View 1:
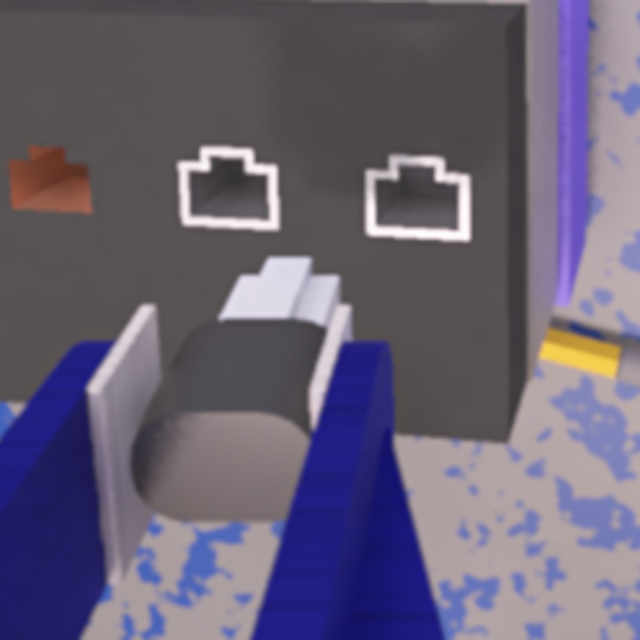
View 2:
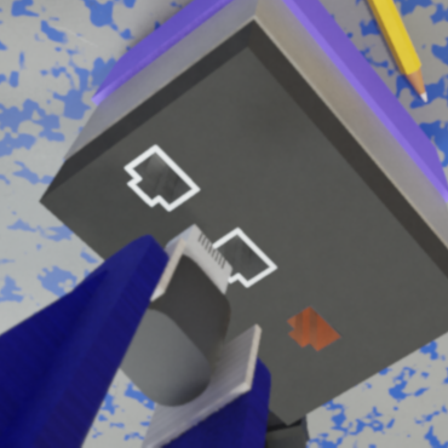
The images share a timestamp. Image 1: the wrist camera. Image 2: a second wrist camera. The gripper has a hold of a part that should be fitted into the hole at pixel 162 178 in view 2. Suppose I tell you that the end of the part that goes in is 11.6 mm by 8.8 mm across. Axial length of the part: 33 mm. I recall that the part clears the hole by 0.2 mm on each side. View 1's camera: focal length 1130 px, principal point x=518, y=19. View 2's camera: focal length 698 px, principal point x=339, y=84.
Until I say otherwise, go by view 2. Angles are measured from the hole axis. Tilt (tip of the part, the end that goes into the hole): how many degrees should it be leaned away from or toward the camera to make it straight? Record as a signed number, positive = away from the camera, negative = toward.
-8.5°

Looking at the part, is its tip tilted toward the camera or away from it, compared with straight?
away

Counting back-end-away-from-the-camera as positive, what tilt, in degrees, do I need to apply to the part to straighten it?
8.5 degrees

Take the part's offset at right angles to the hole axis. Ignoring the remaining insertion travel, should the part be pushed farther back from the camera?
No.

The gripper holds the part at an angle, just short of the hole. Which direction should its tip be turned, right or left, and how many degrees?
Left, 5.1 degrees

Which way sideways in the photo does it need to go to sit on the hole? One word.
left
